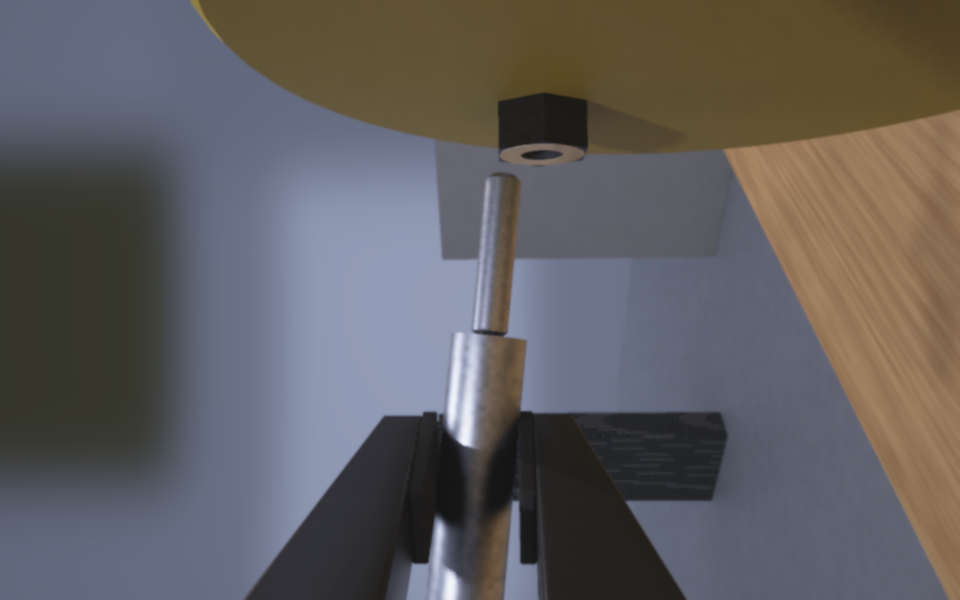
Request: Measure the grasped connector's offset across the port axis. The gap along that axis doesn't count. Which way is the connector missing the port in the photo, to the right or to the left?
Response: It's missing it to the left.
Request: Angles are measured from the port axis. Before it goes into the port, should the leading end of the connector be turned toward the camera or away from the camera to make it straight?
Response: toward
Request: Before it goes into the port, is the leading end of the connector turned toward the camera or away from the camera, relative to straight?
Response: away
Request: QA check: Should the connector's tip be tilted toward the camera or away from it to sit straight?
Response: The tip should be tilted 1.9° toward the camera.
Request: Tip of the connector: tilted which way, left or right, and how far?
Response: 5.7° to the right
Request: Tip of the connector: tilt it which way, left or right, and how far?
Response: 5.7° to the left
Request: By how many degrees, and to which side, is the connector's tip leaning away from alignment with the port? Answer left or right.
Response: 5.7 degrees, right
